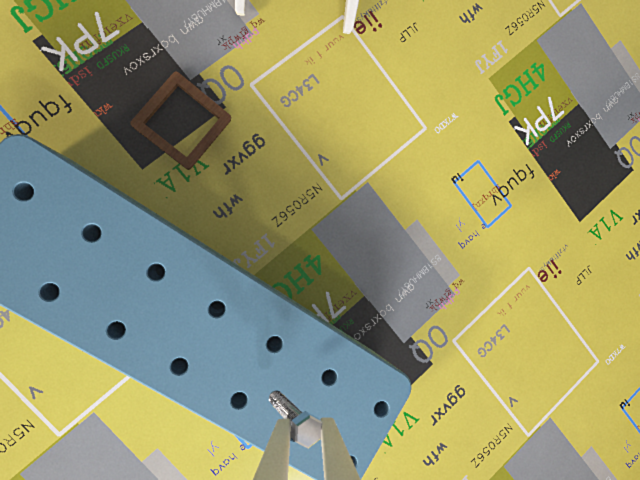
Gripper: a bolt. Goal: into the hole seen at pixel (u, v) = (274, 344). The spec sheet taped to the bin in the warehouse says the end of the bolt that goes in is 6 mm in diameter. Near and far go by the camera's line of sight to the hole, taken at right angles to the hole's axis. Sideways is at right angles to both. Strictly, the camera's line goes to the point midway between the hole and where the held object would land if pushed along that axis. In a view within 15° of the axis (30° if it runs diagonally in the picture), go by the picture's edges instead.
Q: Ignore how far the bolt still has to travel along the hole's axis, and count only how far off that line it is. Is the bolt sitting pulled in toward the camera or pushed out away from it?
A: Pushed out away from the camera, 16.6 mm.
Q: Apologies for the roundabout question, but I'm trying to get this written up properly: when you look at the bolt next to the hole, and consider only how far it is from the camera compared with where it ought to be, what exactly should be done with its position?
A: Move it closer to the camera
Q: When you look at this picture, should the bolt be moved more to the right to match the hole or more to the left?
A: right
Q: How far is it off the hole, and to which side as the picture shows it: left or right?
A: 8.0 mm to the left
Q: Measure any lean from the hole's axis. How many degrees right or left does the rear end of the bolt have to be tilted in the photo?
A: 10.2° left.
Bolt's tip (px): [275, 397]
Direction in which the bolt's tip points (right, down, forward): [-0.39, 0.02, 0.92]
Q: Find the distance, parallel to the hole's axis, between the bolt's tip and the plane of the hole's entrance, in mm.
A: Can't tell exactly from nearly end-on: roughly 0 to 17 mm. A side view would settle it.
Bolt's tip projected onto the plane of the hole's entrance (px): [271, 386]
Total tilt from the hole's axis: 10.7 deg
